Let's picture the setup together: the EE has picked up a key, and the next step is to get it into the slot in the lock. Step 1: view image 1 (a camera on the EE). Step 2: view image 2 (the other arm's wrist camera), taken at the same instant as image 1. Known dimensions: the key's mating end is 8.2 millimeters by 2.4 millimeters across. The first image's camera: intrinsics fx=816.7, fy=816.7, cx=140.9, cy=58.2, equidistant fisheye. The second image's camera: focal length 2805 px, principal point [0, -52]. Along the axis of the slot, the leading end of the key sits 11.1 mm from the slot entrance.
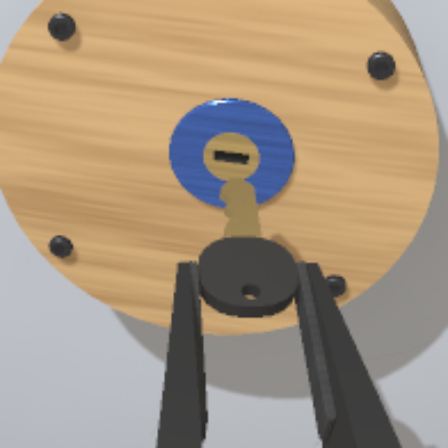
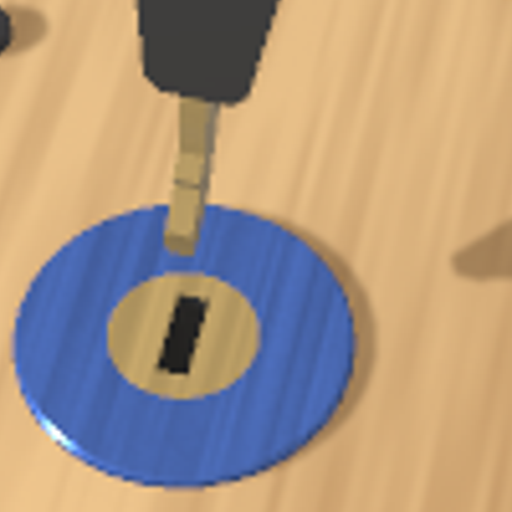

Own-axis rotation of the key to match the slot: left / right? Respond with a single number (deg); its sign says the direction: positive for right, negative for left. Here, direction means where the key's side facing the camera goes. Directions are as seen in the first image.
1
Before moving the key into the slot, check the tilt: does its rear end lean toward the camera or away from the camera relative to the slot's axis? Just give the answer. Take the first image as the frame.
Away
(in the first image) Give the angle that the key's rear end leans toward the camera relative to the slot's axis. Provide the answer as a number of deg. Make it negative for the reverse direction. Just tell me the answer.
-5
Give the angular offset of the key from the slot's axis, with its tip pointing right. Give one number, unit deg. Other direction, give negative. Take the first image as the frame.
-11
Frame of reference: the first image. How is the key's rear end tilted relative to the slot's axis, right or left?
Right
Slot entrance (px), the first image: [231, 157]
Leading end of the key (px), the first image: [234, 181]
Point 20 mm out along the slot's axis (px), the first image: [223, 201]
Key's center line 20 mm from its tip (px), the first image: [242, 238]
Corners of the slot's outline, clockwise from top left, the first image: [214, 149], [249, 154], [247, 164], [213, 160]
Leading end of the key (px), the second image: [182, 245]
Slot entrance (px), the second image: [182, 334]
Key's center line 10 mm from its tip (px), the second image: [192, 163]
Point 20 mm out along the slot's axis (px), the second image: [174, 200]
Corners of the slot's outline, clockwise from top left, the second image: [178, 294], [209, 300], [187, 376], [155, 370]
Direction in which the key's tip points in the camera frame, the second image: [-0.05, 0.79, 0.61]
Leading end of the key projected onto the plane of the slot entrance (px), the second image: [187, 318]
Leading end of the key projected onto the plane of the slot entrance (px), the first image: [238, 158]
